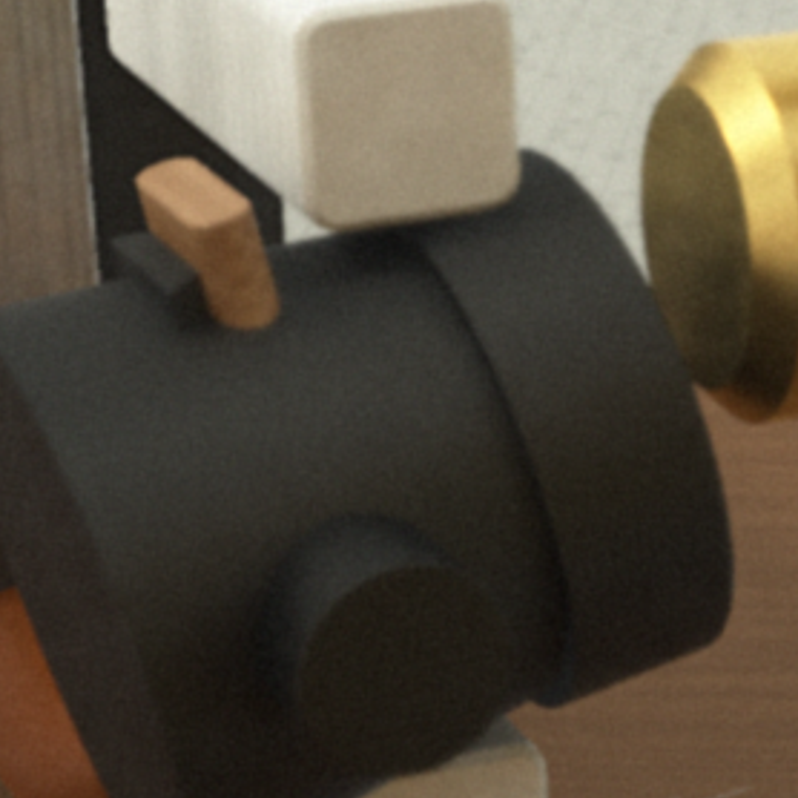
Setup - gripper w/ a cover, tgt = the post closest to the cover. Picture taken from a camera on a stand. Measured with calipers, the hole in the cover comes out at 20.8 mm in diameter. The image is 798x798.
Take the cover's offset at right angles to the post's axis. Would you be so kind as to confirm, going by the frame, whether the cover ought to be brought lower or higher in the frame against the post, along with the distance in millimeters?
Higher, 7.5 mm
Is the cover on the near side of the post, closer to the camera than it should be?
No
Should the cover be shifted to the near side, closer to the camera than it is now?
Yes
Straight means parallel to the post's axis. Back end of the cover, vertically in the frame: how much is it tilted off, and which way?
13.0°, down
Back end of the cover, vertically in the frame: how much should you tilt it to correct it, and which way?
13.0°, up
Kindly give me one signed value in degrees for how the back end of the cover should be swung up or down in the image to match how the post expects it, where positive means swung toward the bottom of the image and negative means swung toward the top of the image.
-13.0°
